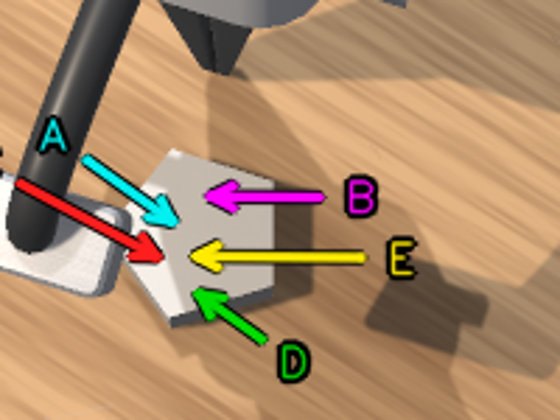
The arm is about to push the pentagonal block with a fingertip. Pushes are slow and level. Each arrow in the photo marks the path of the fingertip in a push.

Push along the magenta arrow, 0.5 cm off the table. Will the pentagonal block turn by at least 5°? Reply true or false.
true
